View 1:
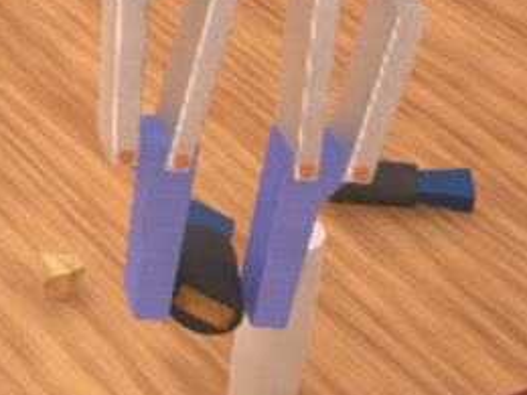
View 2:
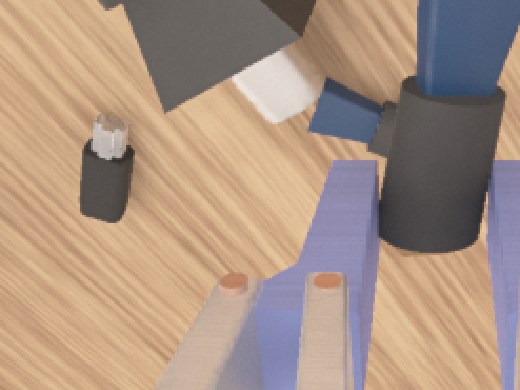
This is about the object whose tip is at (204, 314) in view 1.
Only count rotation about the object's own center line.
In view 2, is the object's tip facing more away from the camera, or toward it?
Away

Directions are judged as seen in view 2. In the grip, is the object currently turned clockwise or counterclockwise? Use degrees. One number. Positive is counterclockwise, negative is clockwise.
21
